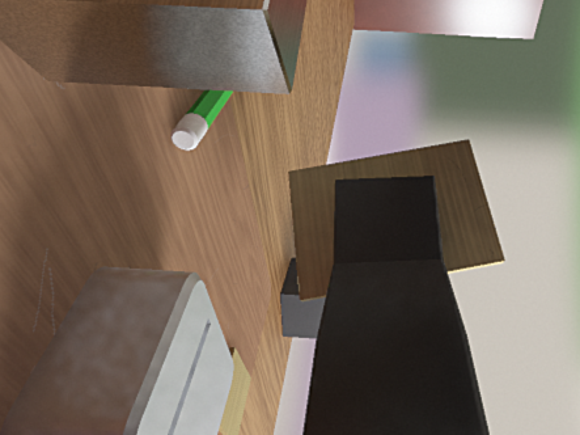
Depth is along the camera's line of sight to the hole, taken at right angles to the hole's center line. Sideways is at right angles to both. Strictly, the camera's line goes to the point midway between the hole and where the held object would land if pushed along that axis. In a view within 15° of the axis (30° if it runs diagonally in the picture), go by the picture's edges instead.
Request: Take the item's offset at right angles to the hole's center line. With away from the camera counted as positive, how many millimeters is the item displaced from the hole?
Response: -20.1 mm
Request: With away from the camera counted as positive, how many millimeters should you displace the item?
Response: 20.1 mm
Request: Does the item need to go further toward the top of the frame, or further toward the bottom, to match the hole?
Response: Further toward the bottom
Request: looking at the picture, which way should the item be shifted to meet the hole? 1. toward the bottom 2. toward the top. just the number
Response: 1
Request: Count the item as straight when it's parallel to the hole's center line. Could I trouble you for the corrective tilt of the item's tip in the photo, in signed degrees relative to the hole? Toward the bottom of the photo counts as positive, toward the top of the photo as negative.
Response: -13°
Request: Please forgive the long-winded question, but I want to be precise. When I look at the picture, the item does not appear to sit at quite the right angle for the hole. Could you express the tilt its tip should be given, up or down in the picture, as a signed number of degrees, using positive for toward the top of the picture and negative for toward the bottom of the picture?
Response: +13°
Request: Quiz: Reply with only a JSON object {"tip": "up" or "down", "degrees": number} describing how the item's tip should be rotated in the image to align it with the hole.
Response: {"tip": "up", "degrees": 13}
